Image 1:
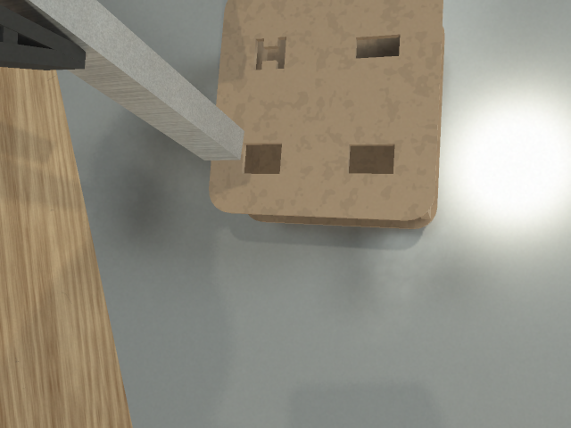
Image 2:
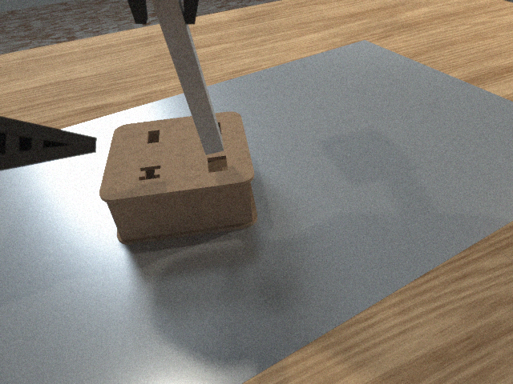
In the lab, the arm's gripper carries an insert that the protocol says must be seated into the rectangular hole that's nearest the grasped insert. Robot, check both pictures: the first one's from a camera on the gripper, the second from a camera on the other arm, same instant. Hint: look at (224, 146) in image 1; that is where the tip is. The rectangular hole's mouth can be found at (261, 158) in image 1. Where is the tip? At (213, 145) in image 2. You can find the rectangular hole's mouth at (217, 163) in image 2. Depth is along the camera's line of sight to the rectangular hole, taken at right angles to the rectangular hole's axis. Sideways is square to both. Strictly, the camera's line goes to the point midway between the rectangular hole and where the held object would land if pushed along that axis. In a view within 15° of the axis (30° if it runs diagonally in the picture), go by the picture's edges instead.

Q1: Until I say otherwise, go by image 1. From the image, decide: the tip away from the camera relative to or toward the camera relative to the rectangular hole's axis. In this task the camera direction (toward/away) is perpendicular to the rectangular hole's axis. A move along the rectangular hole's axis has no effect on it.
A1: Away
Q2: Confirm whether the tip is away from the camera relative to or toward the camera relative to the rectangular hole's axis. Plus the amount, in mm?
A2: Away, 5.3 mm
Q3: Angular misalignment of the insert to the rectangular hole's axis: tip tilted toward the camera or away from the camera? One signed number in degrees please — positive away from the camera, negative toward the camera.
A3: -7
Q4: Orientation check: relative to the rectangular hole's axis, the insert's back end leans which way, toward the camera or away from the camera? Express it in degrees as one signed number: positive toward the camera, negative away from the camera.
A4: -7
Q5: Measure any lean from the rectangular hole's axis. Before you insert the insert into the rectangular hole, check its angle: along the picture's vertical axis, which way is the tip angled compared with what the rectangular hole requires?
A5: Down
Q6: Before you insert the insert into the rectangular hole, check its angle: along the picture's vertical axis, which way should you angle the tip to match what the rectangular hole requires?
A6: Up
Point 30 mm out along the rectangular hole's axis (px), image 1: (221, 134)
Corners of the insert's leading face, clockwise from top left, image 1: (209, 132), (244, 131), (240, 160), (205, 160)
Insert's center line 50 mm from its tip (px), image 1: (110, 59)
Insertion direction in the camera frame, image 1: [0.31, 0.11, 0.94]
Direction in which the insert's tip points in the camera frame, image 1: [0.36, 0.24, 0.90]
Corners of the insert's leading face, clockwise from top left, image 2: (204, 140), (221, 136), (224, 151), (205, 155)
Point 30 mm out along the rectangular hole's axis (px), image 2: (209, 113)
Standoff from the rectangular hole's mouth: 15.4 mm
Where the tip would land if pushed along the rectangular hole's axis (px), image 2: (217, 170)
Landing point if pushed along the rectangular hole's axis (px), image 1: (244, 157)
